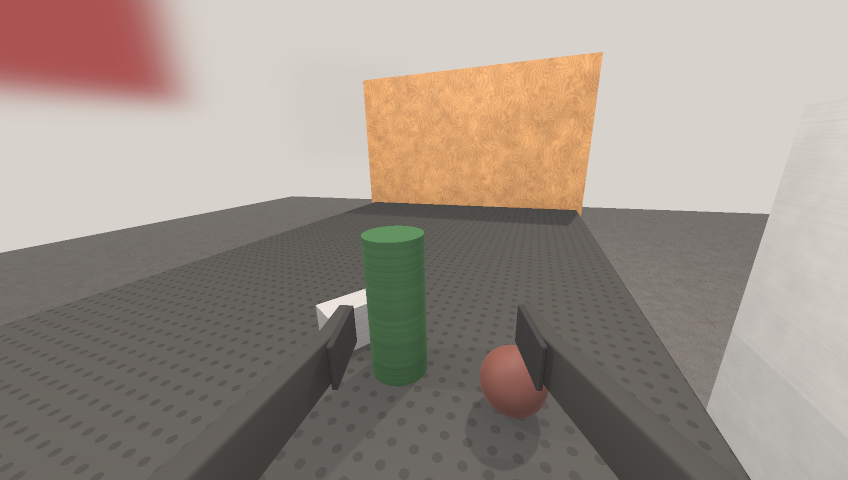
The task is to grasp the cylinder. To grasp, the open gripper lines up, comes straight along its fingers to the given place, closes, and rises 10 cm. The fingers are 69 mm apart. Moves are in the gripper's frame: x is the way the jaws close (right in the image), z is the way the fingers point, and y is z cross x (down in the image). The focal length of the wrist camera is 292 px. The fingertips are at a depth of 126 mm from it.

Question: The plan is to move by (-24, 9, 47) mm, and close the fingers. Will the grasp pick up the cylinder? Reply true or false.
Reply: true

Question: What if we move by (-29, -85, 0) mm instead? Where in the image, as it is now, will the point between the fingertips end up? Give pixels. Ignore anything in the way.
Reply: (350, 111)

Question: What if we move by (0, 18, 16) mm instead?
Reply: (435, 337)
